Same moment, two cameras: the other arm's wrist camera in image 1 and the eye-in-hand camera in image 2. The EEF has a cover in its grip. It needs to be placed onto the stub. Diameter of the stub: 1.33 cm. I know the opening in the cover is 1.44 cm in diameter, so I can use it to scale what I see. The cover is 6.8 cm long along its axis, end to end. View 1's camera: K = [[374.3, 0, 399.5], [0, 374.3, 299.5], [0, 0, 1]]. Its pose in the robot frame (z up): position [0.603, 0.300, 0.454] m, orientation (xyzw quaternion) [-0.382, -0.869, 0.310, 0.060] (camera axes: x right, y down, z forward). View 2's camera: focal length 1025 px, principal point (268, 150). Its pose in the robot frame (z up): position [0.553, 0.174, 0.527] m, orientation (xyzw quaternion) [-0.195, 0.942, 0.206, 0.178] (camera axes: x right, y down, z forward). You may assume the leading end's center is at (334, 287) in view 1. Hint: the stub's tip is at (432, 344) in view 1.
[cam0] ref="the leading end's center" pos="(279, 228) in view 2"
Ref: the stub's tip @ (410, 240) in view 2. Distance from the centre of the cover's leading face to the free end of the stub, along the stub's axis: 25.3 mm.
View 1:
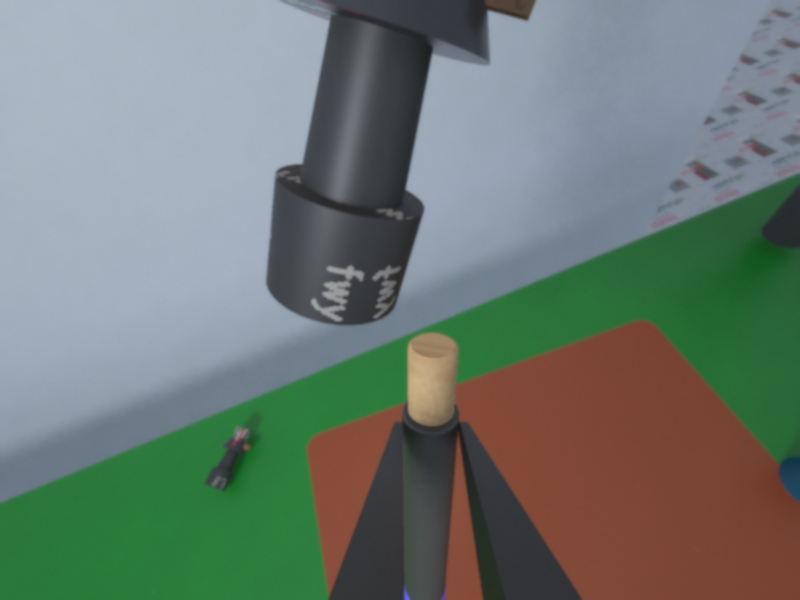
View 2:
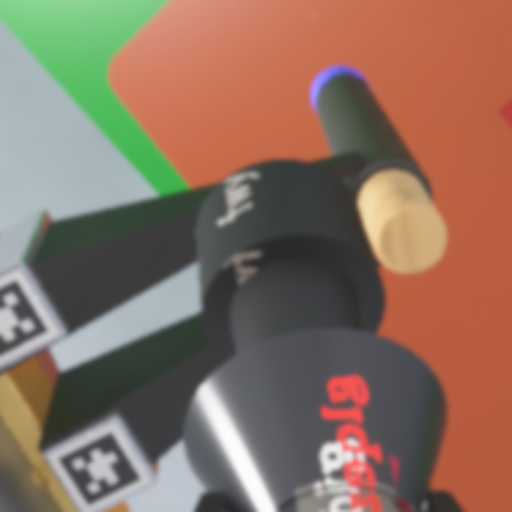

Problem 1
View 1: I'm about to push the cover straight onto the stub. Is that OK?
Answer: No. Swing the cover's back end 15° left and 4° away from the camera, pivoting on its leading end. Move the cover 21.7 mm right and 15.9 mm away from the camera. Then guide it straight on.
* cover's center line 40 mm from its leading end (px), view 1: (381, 44)
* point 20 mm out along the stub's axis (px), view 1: (435, 275)
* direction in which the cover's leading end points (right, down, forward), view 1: [-0.25, 0.83, 0.50]
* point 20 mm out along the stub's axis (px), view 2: (431, 283)
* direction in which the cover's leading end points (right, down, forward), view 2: [-0.10, -0.50, 0.86]
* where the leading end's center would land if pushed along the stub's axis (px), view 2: (273, 181)
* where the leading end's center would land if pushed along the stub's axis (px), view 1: (344, 388)
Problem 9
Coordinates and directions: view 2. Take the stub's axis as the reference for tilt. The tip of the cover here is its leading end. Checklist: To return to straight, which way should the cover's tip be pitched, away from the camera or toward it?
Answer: The tip should be pitched 16° away from the camera.
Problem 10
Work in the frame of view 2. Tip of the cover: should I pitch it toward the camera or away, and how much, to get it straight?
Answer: Away, 16°
